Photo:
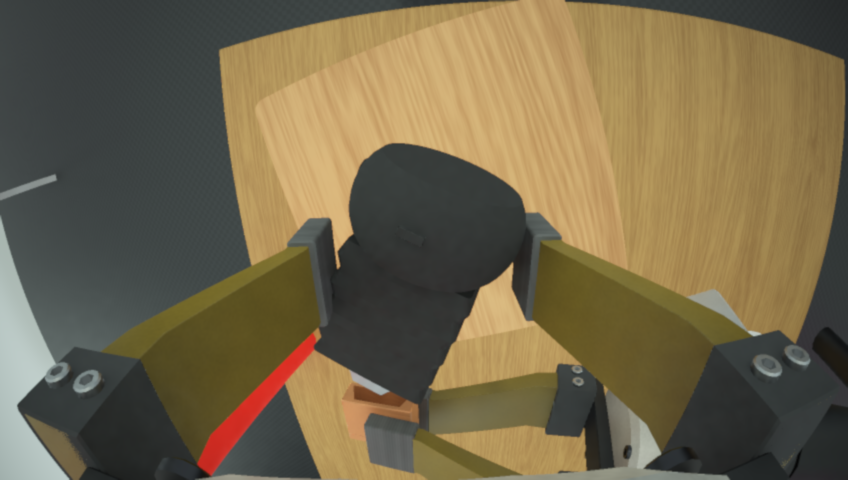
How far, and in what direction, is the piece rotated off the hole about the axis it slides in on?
5 degrees clockwise
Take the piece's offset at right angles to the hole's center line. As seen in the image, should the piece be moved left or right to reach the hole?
Right
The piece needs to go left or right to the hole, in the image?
Right
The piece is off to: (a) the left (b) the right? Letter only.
a
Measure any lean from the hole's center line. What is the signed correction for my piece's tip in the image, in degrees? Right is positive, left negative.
20°
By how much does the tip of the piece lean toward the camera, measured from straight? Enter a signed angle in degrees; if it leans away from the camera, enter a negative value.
-9°
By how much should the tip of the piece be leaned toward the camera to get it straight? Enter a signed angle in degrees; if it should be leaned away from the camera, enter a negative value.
9°
